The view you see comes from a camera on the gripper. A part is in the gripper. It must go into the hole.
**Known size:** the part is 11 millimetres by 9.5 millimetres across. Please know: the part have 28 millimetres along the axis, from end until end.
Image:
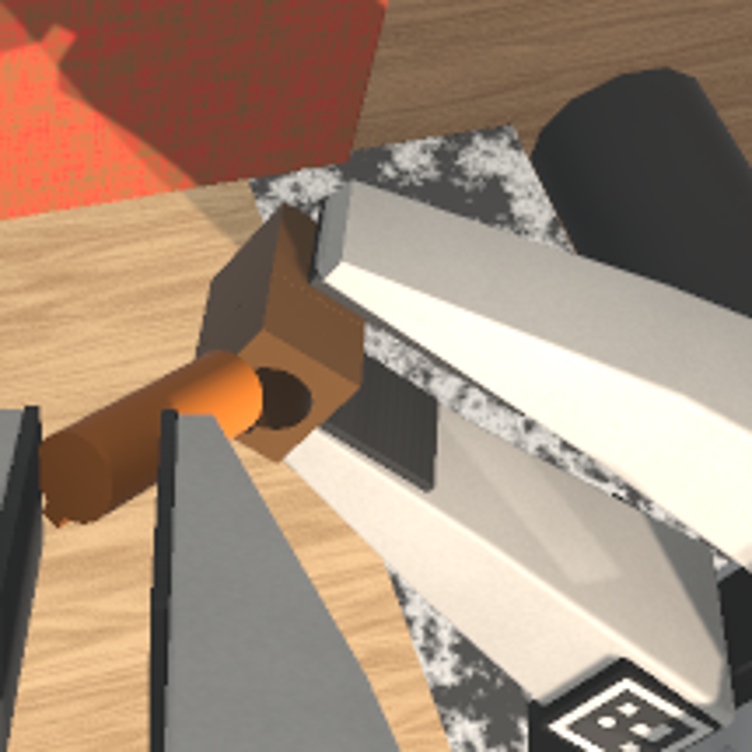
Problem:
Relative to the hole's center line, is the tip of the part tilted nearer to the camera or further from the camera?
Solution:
further
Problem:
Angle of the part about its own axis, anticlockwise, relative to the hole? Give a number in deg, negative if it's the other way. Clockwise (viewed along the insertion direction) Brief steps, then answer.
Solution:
Across its tip, its midline runs from (196, 364) to (257, 418)
Matched to the hole, that would run from (199, 358) to (253, 423)
So it's rolled about 11° anticlockwise
Answer: 11
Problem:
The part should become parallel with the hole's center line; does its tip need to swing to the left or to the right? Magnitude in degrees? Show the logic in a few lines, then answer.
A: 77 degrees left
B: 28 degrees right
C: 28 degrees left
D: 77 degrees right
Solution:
Tip at (226, 391)
20 mm back along its center line: (121, 450)
If it were straight, that would be at (201, 526)
The difference has a component of 91.1 px to the left
At about 9.83 px/mm, that's 91.1 / 9.83 = 9.3 mm
Its tail end leans asin(9.3 / 20) = 28° that way, so its tip points to the right
Answer: C
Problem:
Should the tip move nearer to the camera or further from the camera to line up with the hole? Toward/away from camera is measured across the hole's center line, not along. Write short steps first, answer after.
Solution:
Tip at (226, 391), hole at (270, 399)
Gap along the axis ≈ 2.7 mm
Pushed straight in, it lands at (229, 374)
Its miss has a component of 17.1 px nearer to the camera
Scale that way ≈ 6.35 px/mm
Offset = 17.1 / 6.35 = 2.7 mm
Answer: further
